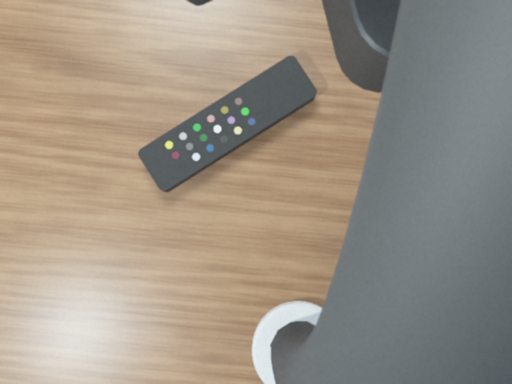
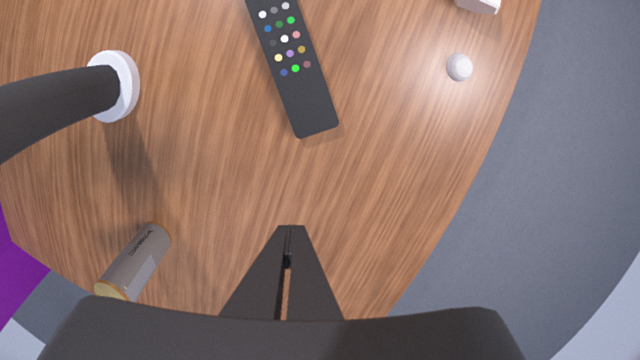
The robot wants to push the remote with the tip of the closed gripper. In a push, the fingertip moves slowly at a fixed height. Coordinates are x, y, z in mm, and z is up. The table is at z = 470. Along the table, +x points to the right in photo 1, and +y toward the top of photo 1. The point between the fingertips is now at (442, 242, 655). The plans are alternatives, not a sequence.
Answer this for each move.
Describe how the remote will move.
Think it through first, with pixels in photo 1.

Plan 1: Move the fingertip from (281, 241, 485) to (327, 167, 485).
Center of mass: (228, 124)
Path: (154, 90) to (201, 163)
Looking along the push, its line passes 43 mm right of the center of mass.
Pushing on the right turns it counterclockwise.
Answer: It slides, and turns counterclockwise by about 30° (seen from above).

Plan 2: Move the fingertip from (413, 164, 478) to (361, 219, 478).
Center of mass: (228, 124)
Path: (289, 168) to (236, 113)
Looking along the push, its line passes 14 mm right of the center of mass.
Pushing on the right turns it counterclockwise.
Answer: It slides, and turns counterclockwise by about 20° (seen from above).

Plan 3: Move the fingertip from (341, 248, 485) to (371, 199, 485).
Center of mass: (228, 124)
Path: (215, 82) to (246, 131)
Looking along the push, its line passes 11 mm left of the center of mass.
Pushing on the left turns it clockwise.
Answer: It slides, and turns clockwise by about 25° (seen from above).

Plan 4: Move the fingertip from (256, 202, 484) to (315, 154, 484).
Center of mass: (228, 124)
Path: (130, 128) to (189, 177)
Looking along the push, its line passes 65 mm right of the center of mass.
Pushing on the right turns it counterclockwise.
Answer: It slides, and turns counterclockwise by about 30° (seen from above).

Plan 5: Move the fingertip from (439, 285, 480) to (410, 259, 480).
Center of mass: (228, 124)
Path: (314, 48) to (286, 72)
Looking along the push, its line passes 1 mm right of the center of mass.
That leaves almost no lever to turn it.
Answer: It slides along with almost no turn.
